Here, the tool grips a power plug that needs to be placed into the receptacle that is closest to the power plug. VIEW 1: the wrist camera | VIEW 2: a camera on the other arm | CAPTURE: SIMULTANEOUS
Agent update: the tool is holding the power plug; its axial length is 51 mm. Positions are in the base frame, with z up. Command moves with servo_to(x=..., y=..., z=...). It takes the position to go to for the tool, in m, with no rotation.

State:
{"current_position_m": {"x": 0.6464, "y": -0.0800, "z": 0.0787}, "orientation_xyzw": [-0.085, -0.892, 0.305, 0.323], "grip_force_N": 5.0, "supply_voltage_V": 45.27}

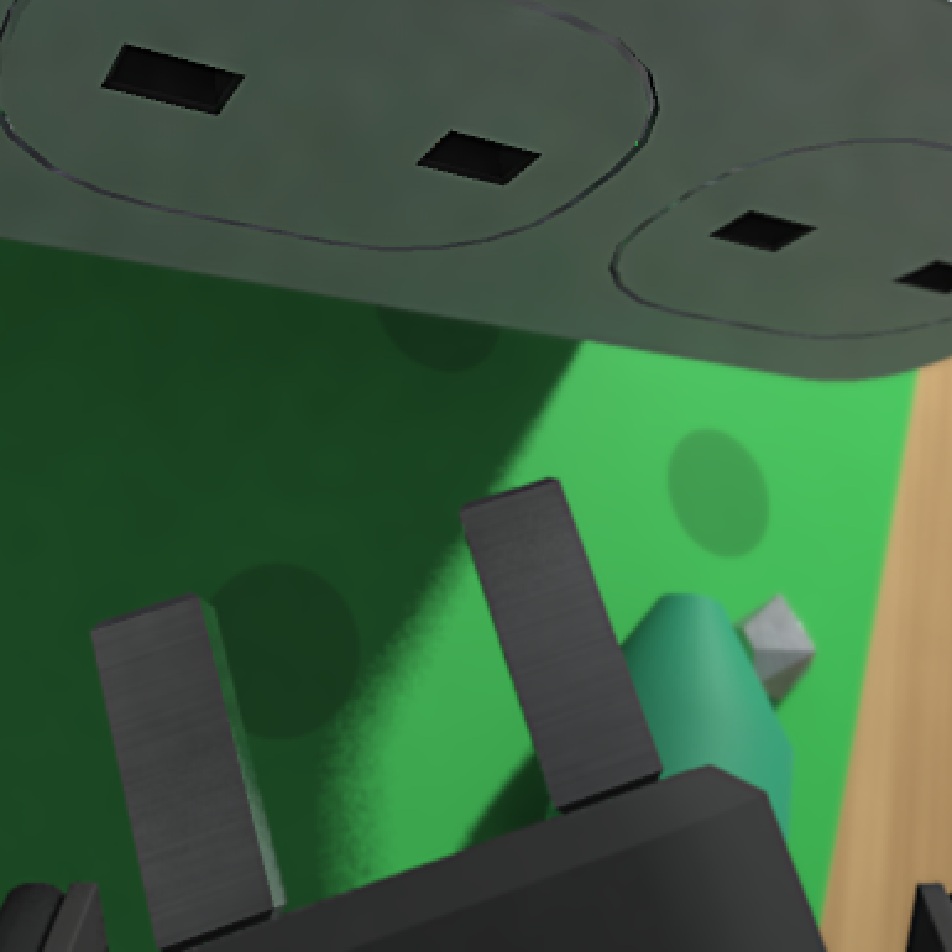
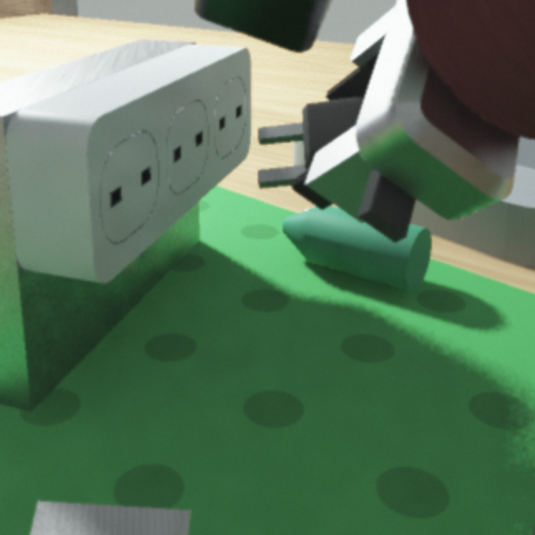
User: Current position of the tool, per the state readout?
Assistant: {"x": 0.6464, "y": -0.0800, "z": 0.0787}
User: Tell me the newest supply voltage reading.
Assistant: 45.27 V
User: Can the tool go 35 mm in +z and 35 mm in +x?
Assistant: servo_to(x=0.6814, y=-0.0800, z=0.1137)
